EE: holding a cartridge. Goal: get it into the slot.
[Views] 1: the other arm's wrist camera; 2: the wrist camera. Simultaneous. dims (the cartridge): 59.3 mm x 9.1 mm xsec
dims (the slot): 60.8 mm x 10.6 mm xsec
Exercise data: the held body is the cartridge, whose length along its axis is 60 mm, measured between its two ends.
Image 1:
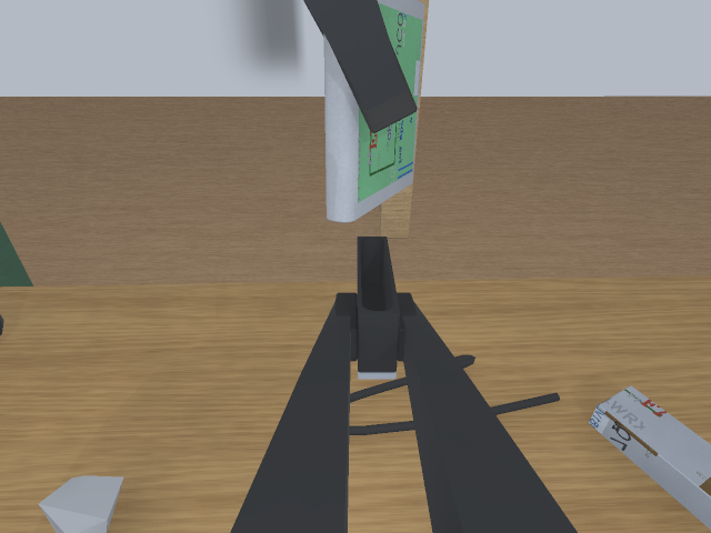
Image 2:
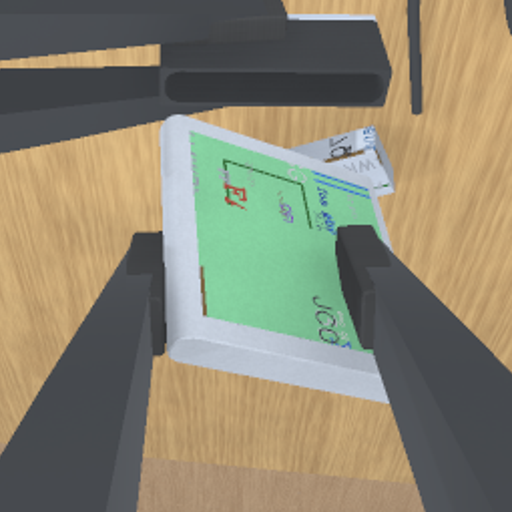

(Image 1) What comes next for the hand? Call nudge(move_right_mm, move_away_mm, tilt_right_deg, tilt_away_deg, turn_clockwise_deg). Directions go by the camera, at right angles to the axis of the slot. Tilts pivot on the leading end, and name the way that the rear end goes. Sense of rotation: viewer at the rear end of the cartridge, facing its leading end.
nudge(0.2, 3.6, -1, -2, -25)
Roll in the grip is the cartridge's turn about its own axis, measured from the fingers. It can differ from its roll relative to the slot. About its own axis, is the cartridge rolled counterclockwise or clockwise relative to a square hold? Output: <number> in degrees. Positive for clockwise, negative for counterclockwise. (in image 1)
28.6
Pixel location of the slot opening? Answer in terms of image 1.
(374, 267)
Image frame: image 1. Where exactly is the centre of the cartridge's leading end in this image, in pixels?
(375, 198)
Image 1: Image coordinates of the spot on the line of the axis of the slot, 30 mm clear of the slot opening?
(376, 190)
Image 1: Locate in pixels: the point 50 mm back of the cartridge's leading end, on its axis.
(381, 31)
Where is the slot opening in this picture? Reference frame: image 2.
(275, 88)
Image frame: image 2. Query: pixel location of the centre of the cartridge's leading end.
(271, 158)
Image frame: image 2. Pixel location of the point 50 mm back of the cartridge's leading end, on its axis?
(301, 330)
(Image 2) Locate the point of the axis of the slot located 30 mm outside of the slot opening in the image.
(285, 164)
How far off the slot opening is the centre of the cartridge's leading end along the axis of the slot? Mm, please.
28.4 mm
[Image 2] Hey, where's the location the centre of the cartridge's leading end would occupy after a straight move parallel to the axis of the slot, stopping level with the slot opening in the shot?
(262, 86)
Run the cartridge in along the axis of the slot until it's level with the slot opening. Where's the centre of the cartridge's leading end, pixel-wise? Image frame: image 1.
(374, 272)
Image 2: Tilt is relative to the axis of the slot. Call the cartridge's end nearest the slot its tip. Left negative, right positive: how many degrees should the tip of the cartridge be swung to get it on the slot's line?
2.0°
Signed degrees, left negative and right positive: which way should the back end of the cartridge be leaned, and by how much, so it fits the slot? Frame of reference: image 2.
-2.0°
